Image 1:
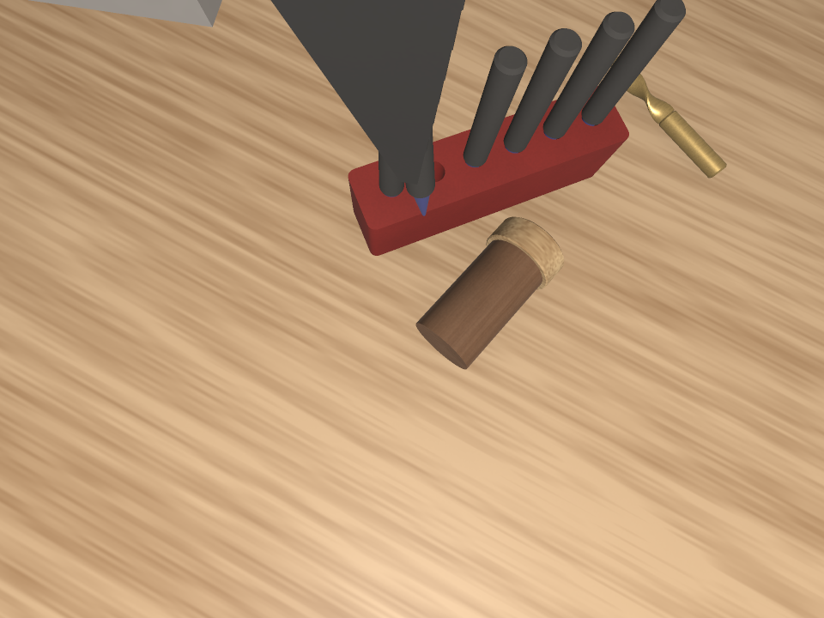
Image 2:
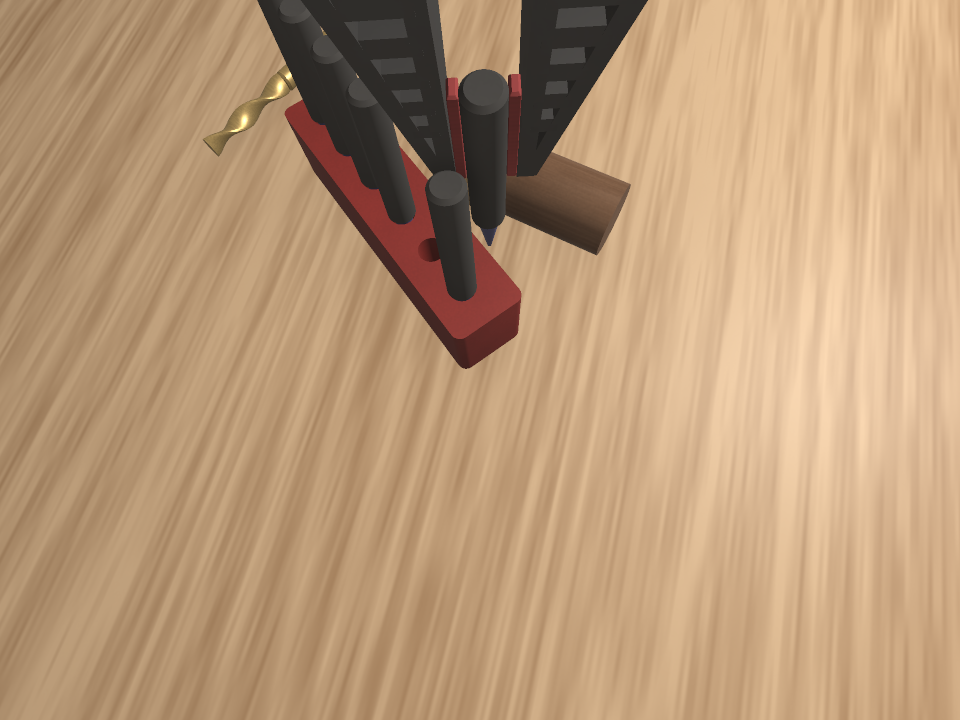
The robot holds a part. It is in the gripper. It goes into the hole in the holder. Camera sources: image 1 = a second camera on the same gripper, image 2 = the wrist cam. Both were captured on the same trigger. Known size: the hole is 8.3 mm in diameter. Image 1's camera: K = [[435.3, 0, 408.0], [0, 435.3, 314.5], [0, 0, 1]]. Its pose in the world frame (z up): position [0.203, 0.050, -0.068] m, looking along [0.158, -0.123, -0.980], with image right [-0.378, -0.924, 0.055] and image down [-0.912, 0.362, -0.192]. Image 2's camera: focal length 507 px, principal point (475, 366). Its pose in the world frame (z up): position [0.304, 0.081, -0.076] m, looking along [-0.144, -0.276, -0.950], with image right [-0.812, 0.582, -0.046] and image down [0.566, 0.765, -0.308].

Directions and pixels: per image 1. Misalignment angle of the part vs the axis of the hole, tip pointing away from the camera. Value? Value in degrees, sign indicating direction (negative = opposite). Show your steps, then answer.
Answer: Tip at (423, 214)
20 mm back along its center line: (420, 184)
If it were straight, that would be at (429, 186)
The difference has a component of 0.1 px farther from the camera
At about 3.01 px/mm, that's 0.1 / 3.01 = 0.0 mm
Its upper end leans asin(0.0 / 20) = 0° that way
=> 0

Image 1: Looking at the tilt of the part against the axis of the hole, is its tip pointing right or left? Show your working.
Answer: Tip at (423, 214)
20 mm back along its center line: (420, 184)
If it were straight, that would be at (429, 186)
The difference has a component of 9.4 px left
At about 3.27 px/mm, that's 9.4 / 3.27 = 2.9 mm
Its upper end leans asin(2.9 / 20) = 8° that way, so its tip points right
=> right

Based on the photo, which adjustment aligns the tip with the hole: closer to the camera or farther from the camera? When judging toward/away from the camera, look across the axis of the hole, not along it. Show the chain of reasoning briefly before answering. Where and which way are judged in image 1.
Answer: Image 1: tip at (423, 214), hole at (433, 171)
Image 2: tip at (489, 244), hole at (431, 249)
Let g be the gap along the axis, d the offset away from image 1's camera, and s the offset to the right in image 1
s ≈ -0.2 mm
In image 1 it looks -14.5 mm out along the axis: 0.5 g + 0.87 d = -14.5
In image 2 it looks 17.5 mm across the axis (right is positive): -0.98 d + 0.21 s = 17.5
Solving: g = 2.1 mm, d = -17.9 mm
=> farther
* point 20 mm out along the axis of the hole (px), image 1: (440, 139)
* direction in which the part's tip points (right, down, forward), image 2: [0.04, 0.17, 0.98]
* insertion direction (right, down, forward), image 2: [0.05, 0.31, 0.95]
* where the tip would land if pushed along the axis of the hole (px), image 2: (489, 247)
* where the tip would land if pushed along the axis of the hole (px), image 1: (423, 216)
